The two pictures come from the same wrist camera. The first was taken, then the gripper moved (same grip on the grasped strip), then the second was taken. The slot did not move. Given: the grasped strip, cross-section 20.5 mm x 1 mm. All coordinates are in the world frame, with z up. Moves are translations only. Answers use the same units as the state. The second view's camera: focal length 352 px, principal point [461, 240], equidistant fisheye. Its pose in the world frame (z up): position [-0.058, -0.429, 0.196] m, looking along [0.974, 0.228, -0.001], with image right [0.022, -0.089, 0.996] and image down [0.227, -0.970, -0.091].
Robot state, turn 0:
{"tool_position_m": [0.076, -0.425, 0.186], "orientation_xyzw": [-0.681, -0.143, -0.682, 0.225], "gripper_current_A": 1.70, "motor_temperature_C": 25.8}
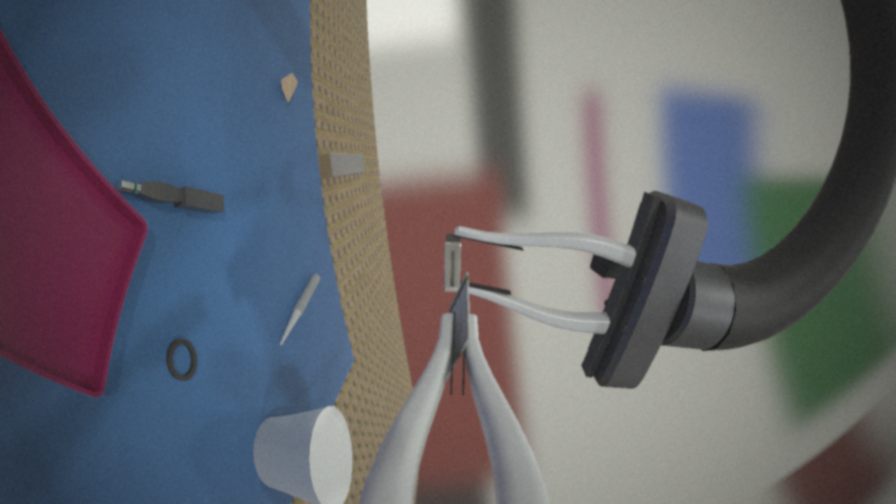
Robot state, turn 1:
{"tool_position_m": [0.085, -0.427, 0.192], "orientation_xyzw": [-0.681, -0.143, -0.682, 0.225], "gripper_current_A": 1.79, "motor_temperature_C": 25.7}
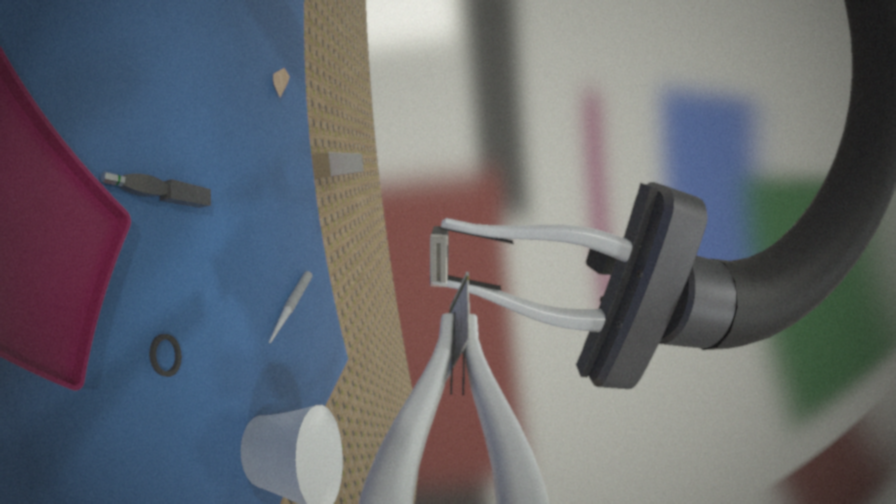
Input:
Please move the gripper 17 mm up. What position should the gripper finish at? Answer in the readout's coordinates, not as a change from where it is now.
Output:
[0.085, -0.427, 0.209]
